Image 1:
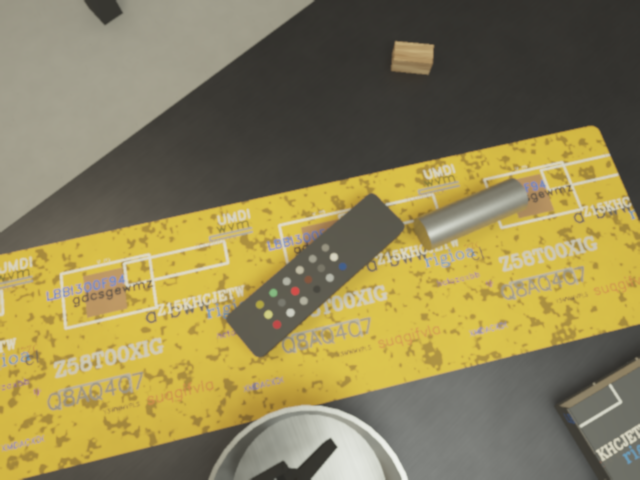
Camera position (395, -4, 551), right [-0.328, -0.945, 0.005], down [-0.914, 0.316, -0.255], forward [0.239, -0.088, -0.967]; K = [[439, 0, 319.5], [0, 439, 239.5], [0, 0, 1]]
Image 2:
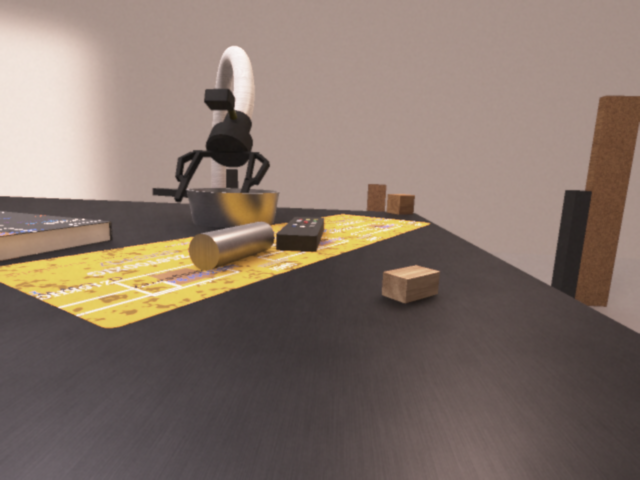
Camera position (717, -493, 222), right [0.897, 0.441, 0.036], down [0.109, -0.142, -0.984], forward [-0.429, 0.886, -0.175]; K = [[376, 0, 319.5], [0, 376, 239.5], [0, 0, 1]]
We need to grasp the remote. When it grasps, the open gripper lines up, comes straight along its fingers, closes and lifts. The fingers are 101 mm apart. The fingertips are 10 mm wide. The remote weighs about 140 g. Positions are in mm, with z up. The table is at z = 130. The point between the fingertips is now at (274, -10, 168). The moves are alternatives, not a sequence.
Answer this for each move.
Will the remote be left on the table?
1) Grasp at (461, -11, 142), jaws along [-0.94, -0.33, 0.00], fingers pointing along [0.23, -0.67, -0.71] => No.
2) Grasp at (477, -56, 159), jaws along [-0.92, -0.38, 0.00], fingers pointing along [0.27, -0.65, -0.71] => Yes.
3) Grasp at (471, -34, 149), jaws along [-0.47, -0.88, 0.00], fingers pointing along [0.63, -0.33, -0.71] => Yes.
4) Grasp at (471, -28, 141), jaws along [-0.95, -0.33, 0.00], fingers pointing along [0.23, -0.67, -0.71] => No.
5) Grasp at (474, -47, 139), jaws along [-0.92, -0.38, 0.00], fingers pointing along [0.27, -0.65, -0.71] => No.
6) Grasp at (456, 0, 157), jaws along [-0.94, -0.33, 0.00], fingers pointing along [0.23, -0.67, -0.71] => Yes.
